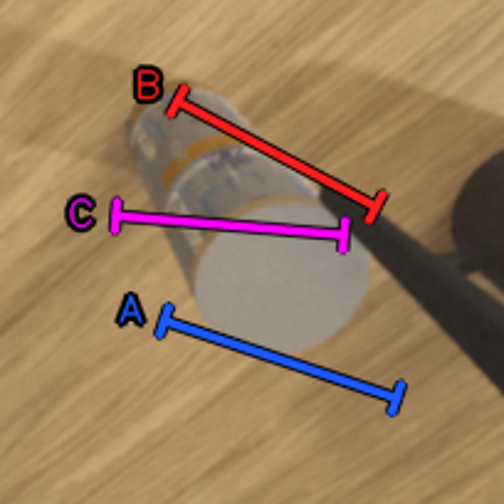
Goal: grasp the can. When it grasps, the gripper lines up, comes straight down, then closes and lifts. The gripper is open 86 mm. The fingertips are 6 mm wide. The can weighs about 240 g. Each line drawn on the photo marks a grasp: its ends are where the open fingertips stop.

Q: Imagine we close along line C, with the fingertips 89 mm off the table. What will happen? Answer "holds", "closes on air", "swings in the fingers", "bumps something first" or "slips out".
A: holds
